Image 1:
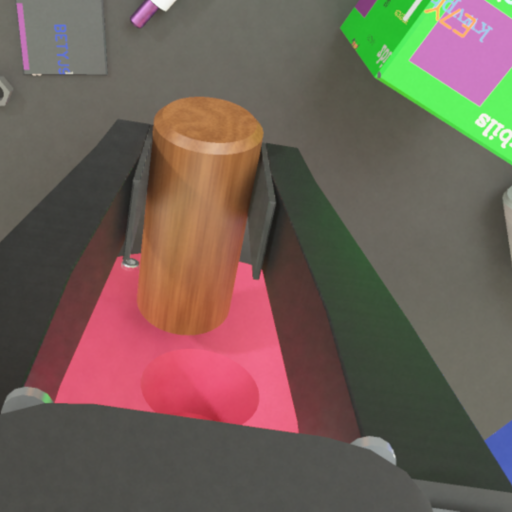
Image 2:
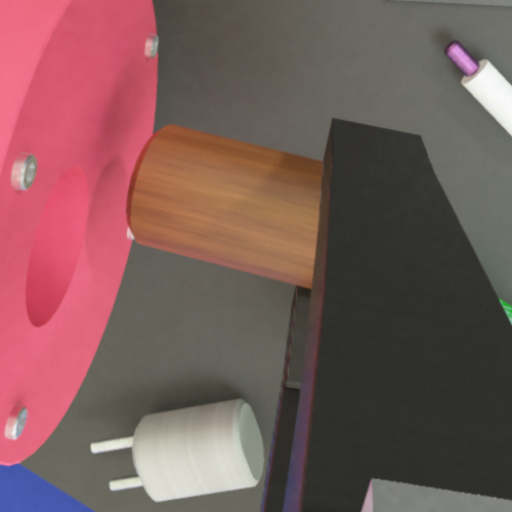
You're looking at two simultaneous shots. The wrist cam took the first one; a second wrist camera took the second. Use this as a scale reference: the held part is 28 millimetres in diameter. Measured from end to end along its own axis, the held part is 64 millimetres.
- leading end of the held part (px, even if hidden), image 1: [182, 305]
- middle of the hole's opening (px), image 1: [200, 387]
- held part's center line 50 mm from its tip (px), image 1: [203, 165]
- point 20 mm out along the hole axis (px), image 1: [211, 329]
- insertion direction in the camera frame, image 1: [-0.16, 0.91, 0.39]
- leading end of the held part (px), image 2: [149, 182]
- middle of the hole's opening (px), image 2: [59, 245]
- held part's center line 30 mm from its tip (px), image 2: [276, 214]
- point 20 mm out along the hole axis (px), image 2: [155, 263]
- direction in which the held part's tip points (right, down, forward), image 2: [-0.97, -0.24, 0.10]
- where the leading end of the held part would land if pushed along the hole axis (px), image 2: [94, 171]
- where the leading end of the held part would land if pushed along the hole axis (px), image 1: [177, 339]
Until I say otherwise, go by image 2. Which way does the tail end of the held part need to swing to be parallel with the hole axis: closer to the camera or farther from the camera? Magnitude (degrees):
farther, 8°
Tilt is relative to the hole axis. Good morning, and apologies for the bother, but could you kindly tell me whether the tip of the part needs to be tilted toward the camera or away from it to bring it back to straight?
Toward
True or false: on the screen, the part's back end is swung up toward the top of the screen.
False
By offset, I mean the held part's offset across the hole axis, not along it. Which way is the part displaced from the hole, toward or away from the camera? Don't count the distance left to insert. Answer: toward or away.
away
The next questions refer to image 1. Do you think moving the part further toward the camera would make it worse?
No
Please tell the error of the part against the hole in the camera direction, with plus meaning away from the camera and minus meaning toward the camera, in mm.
+19.5 mm
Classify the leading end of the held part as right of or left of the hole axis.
left
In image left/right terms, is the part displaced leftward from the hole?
Yes
